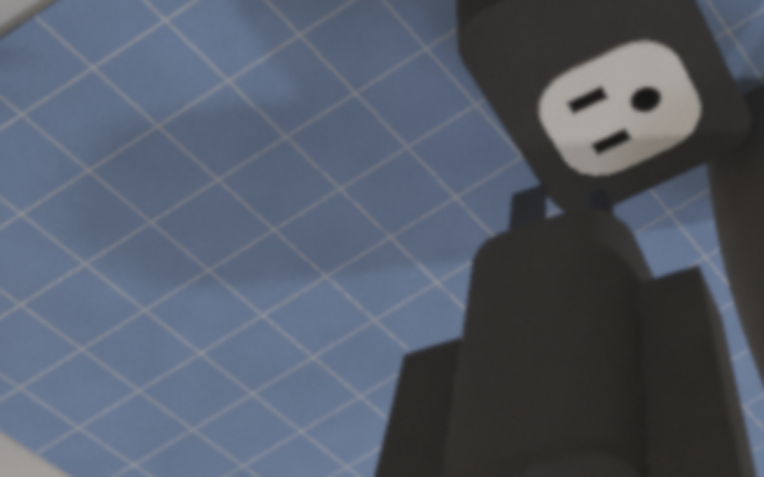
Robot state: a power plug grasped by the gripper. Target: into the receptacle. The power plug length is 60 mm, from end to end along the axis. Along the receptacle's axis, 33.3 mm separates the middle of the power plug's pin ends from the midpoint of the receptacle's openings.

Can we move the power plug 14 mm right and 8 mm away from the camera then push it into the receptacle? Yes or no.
No. Swing the power plug's tail end 7 degrees right and 3 degrees away from the camera, pivoting on its tip. Turn it 4 degrees counterclockwise, as seen from its tail end. Then make that move, and slide it straight in.
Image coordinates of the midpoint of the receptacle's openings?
(621, 111)
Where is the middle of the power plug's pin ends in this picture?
(569, 208)
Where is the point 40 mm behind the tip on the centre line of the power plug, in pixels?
(566, 400)
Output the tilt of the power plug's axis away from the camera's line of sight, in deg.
40 degrees
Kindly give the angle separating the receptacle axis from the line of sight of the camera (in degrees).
38 degrees
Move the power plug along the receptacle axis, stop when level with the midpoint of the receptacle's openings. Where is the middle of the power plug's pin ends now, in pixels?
(549, 97)
